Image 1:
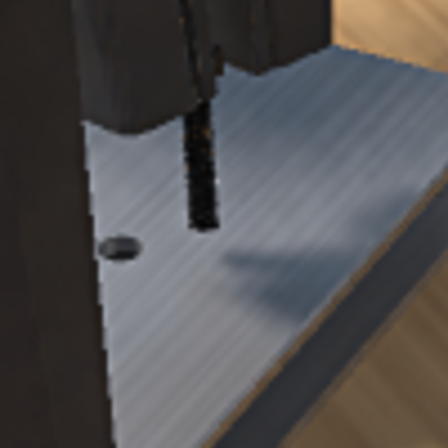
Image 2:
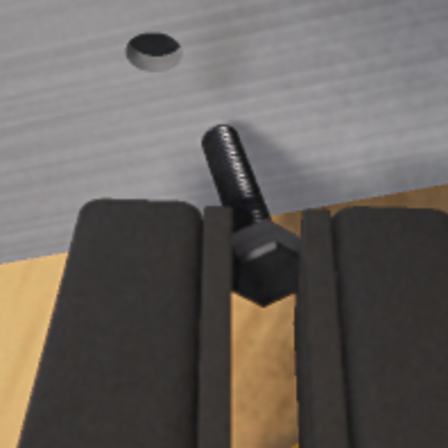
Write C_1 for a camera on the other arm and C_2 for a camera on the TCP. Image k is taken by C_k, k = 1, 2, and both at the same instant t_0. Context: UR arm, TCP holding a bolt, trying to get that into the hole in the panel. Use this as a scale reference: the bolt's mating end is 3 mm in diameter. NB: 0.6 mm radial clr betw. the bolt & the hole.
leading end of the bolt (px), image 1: (204, 228)
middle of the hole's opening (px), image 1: (120, 248)
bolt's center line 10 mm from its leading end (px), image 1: (196, 117)
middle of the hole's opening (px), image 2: (154, 52)
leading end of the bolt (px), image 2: (219, 140)
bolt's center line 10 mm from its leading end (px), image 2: (248, 219)
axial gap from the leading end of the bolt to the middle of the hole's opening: 0.0028 m
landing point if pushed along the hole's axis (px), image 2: (220, 112)
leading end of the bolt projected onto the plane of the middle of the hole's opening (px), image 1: (205, 254)
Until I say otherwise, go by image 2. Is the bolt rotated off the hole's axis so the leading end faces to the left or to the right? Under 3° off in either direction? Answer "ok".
left
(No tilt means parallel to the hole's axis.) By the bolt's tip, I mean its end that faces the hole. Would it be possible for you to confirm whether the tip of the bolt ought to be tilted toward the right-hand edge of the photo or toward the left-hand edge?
It ought to be tilted toward the right-hand edge.
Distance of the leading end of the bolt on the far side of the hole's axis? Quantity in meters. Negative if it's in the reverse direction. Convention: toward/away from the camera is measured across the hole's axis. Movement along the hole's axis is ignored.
0.0061
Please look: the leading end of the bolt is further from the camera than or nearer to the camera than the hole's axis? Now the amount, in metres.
0.0061 m further
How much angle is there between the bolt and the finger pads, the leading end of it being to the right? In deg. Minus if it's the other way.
-12
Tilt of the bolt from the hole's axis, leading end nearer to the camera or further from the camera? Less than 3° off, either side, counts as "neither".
further
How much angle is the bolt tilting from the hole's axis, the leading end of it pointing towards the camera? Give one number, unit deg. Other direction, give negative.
-16
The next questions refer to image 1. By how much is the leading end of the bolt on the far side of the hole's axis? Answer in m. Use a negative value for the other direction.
-0.0018
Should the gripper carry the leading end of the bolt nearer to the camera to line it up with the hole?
no
